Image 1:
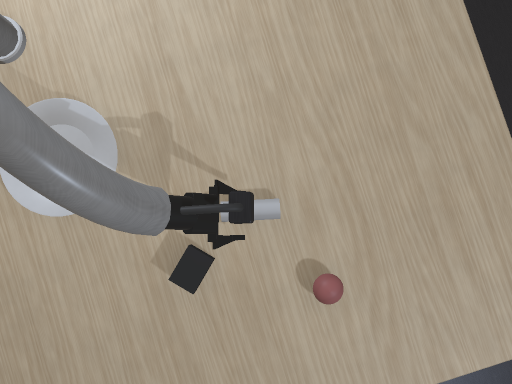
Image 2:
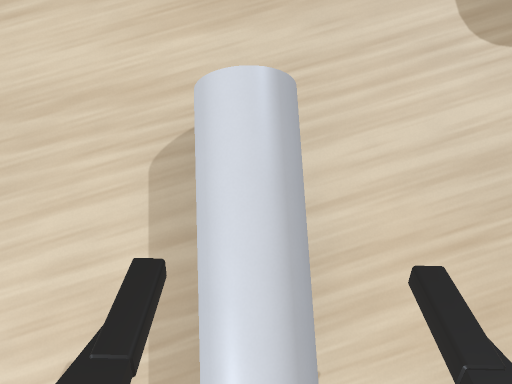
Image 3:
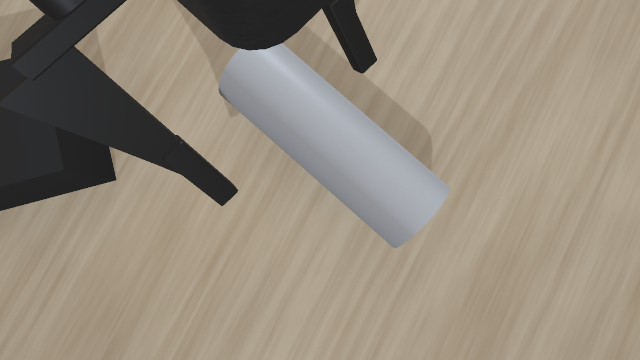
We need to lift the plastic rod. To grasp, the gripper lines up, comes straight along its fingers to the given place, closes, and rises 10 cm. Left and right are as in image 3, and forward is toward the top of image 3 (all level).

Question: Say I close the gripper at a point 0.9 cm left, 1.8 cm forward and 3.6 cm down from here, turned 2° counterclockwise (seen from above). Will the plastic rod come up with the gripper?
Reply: Yes
